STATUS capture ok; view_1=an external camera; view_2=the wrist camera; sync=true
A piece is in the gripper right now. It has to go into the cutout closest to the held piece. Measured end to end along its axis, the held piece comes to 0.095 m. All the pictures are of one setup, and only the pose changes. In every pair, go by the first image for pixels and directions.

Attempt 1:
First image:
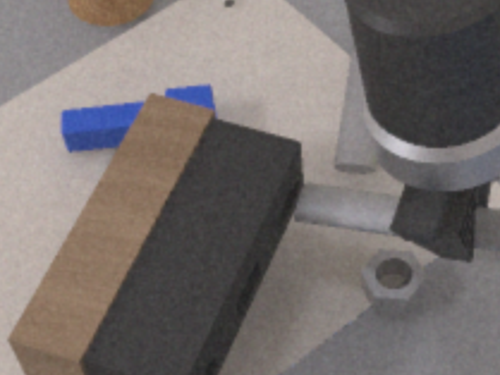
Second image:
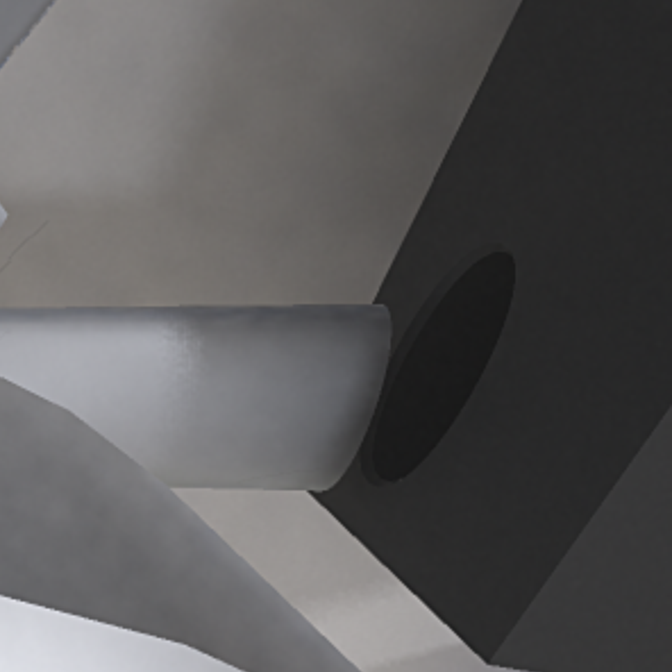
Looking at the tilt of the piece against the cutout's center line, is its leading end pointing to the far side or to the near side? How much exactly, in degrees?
far side, 1°

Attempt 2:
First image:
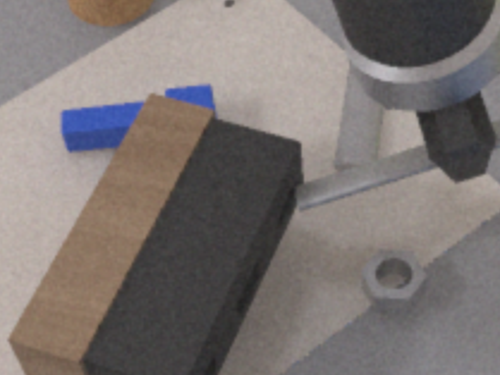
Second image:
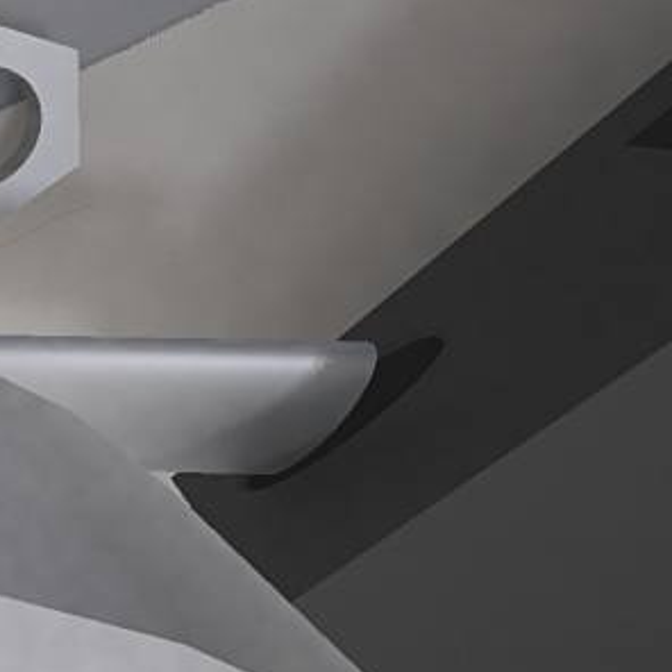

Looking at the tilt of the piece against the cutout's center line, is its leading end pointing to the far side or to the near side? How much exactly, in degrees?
near side, 6°

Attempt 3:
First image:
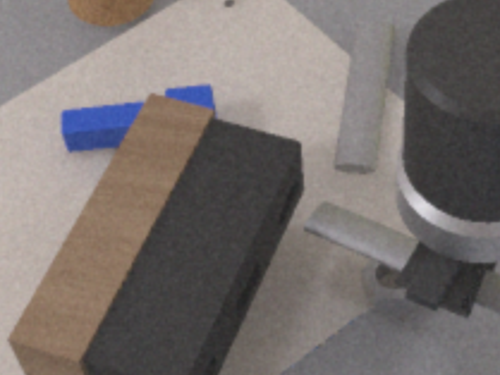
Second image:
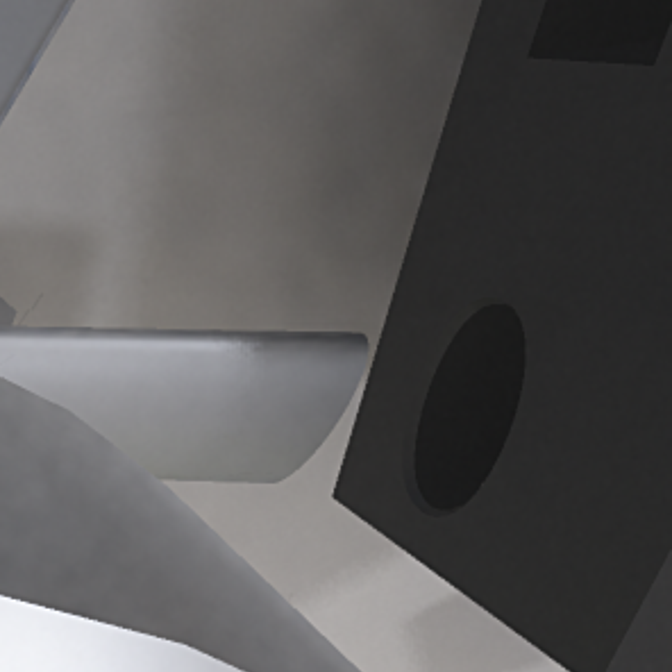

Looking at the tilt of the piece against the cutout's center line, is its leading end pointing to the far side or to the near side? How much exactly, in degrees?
far side, 4°

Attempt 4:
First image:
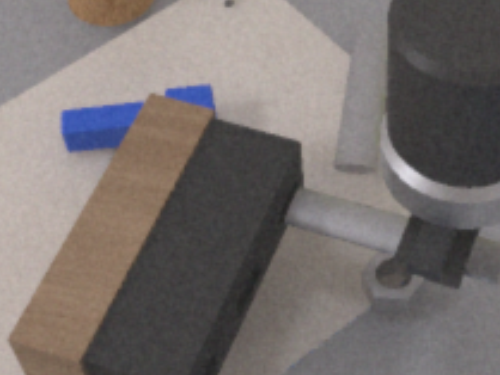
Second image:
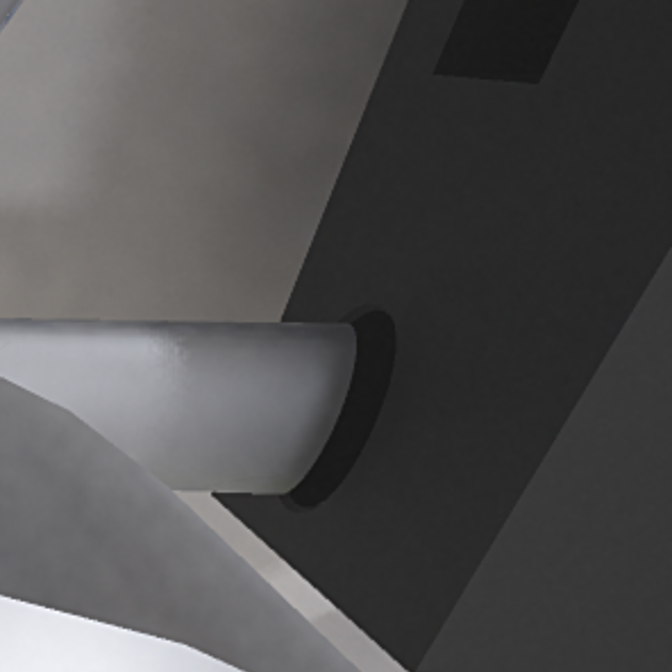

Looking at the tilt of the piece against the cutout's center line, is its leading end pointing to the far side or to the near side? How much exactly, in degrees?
0°

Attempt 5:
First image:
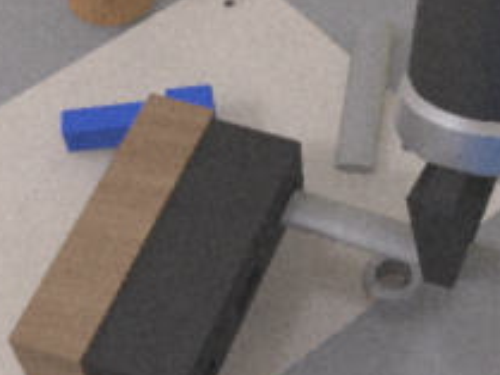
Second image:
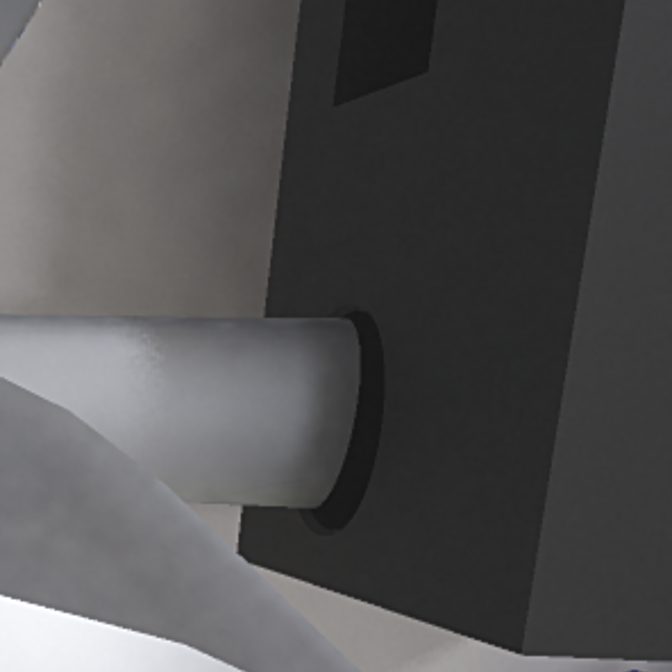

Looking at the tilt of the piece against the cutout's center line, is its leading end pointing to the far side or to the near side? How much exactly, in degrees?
near side, 2°

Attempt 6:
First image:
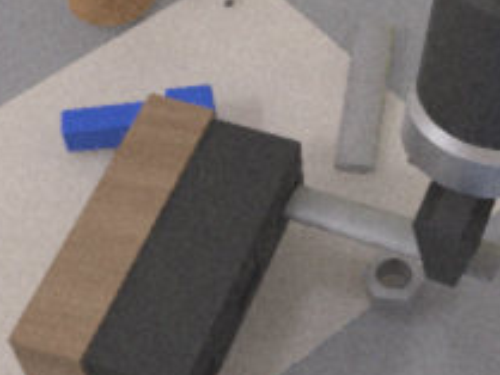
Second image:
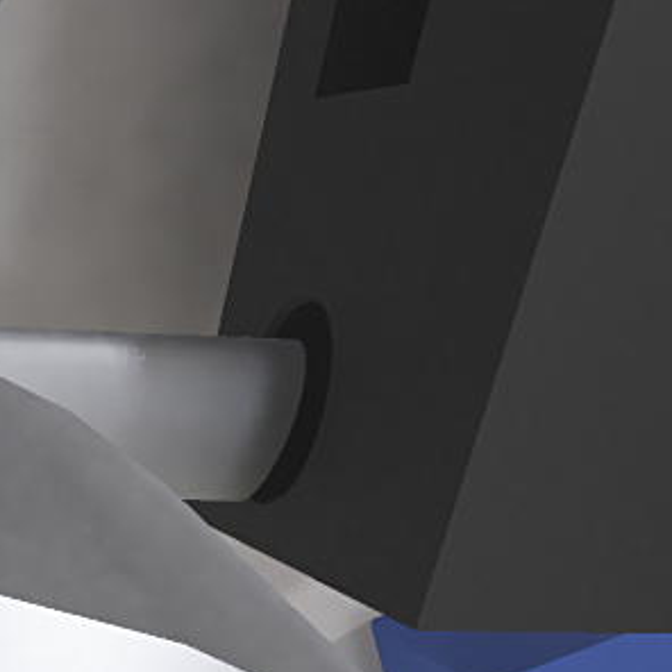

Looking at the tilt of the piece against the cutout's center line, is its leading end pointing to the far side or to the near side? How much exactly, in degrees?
far side, 2°
